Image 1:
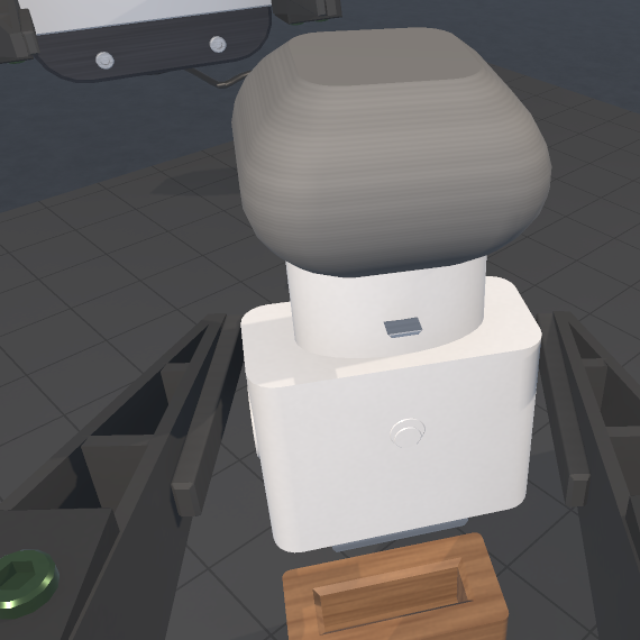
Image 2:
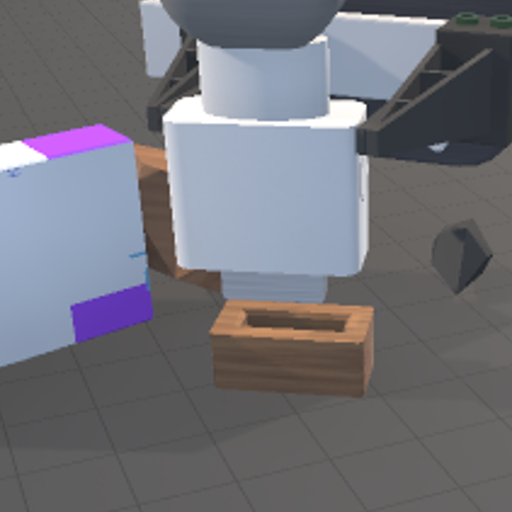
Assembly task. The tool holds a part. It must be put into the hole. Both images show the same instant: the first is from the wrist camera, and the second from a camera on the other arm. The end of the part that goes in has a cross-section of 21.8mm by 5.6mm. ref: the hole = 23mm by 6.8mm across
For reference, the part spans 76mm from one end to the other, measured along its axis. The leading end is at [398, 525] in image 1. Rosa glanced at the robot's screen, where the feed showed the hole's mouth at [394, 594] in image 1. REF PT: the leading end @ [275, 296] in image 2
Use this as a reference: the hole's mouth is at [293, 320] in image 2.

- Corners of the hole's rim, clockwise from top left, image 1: [319, 592], [457, 563], [468, 596], [324, 628]
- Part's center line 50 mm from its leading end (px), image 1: [389, 263]
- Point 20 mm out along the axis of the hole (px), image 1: [390, 510]
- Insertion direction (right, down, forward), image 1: [-0.04, 0.81, 0.58]
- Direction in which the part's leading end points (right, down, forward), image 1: [-0.04, 0.81, 0.58]
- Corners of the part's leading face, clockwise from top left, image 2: [231, 288], [325, 293], [321, 303], [225, 299]
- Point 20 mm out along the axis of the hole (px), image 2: [289, 236]
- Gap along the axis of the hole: 8.8 mm
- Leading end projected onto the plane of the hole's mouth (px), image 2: [277, 332]
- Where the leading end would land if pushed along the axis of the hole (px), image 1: [399, 560]
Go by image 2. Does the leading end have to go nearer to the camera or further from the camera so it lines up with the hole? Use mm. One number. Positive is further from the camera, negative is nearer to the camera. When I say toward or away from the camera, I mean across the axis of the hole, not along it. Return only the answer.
5.7
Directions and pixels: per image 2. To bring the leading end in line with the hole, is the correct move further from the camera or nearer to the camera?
Further
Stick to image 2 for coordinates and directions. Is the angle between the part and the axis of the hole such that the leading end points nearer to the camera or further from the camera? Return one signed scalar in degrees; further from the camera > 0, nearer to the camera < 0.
0
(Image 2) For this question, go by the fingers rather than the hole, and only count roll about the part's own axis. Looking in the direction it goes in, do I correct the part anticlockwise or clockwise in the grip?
clockwise
